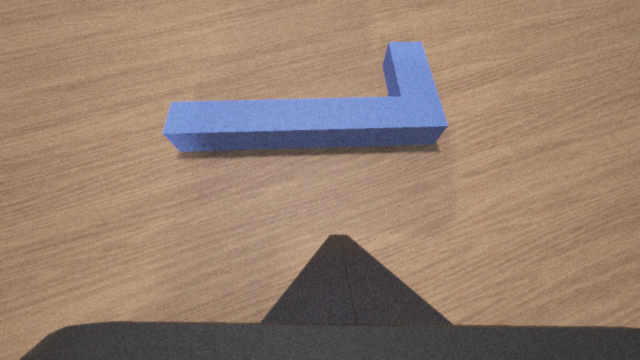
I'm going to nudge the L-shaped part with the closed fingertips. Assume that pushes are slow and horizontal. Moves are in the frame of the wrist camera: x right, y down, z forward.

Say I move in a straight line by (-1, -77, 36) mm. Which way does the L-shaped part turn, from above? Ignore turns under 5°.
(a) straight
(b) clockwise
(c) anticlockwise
a

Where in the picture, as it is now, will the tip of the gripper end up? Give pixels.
(333, 108)

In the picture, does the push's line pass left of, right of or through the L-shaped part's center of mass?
Through it
